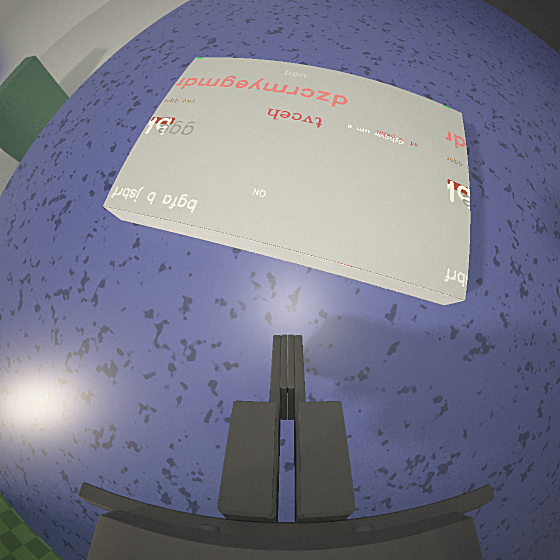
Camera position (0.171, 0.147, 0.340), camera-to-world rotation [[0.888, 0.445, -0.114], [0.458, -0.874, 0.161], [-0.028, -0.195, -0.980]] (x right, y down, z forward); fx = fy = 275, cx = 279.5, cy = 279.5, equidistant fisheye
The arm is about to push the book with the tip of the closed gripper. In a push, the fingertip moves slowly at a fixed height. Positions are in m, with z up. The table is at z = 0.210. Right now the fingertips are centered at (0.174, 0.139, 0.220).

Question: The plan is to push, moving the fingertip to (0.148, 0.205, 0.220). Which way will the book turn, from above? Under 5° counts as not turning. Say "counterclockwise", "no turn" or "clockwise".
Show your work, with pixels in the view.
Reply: The push goes from (287, 353) to (300, 202).
In the view, it goes mostly up.
The center of mass is at (304, 145).
The push's line passes through the center of mass.
Pushing up, through the center of mass, slides it with almost no turn.
Answer: no turn

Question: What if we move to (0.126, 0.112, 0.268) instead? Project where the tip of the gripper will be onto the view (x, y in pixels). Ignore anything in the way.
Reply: (105, 359)

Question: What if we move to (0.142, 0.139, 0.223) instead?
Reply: (220, 317)

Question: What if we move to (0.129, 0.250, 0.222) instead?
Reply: (304, 125)
